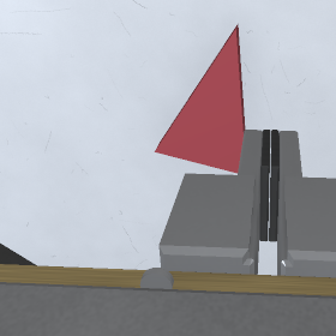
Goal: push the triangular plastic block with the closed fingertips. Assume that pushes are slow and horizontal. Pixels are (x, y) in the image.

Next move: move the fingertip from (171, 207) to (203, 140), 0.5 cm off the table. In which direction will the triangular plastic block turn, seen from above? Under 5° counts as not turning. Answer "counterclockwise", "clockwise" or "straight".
straight
